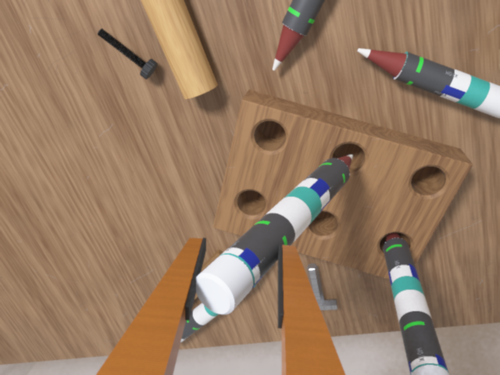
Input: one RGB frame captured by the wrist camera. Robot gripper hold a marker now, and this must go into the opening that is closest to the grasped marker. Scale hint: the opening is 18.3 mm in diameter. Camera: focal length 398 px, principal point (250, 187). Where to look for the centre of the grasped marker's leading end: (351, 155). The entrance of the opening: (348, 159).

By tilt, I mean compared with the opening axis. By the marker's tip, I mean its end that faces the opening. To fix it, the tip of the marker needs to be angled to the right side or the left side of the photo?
It needs to be angled to the left side.
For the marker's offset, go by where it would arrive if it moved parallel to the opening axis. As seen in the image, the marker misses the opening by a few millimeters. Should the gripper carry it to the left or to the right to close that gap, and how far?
To the left, 1.7 mm
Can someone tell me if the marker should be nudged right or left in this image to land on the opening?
It should be nudged left.
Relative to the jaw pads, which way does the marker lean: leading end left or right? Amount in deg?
Right, 29°
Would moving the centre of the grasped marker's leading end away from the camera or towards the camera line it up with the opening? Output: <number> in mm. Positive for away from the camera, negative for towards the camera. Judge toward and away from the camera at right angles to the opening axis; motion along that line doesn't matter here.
5.0
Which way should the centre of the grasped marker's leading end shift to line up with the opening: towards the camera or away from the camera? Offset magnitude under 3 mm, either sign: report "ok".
Away
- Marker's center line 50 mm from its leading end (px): (313, 193)
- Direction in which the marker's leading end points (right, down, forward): [0.53, -0.40, 0.75]
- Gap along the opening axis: 6.9 mm
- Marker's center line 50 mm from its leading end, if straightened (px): (358, 201)
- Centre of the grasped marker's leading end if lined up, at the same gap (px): (349, 164)
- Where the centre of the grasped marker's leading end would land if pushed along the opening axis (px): (350, 151)
